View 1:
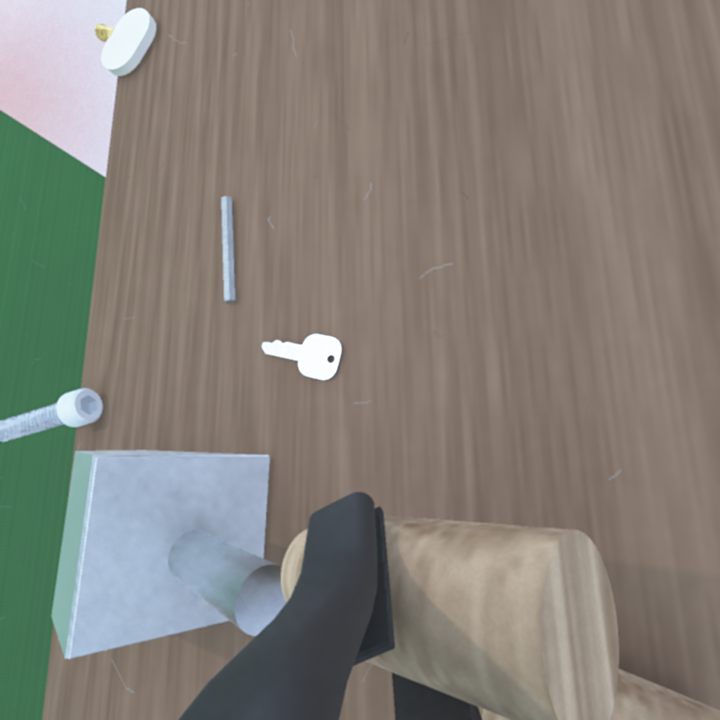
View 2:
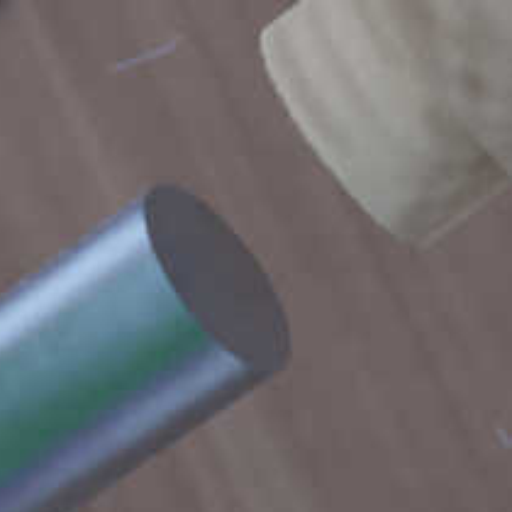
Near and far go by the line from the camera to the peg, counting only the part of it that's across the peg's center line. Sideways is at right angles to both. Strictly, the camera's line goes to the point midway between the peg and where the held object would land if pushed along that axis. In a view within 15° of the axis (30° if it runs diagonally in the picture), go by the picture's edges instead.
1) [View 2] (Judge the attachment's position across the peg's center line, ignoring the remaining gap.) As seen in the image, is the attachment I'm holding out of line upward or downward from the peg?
upward
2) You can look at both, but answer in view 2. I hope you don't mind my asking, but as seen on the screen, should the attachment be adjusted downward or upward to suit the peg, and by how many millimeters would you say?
Downward, 3.4 mm
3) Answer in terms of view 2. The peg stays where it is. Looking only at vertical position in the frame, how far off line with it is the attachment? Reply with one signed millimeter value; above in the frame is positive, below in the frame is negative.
+3.4 mm
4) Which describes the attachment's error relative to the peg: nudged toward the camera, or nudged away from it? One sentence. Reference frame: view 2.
It's nudged away from the camera.
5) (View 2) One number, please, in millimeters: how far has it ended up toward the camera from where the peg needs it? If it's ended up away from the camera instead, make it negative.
-12.0 mm
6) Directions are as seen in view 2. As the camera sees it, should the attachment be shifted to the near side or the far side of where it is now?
the near side
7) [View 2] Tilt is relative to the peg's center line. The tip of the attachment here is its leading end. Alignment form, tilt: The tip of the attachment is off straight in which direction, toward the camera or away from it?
The tip is off straight by 6° toward the camera.
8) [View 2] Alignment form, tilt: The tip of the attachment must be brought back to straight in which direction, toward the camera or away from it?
The tip must be brought back 6° away from the camera.
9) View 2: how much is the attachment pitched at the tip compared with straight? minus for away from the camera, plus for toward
+6°
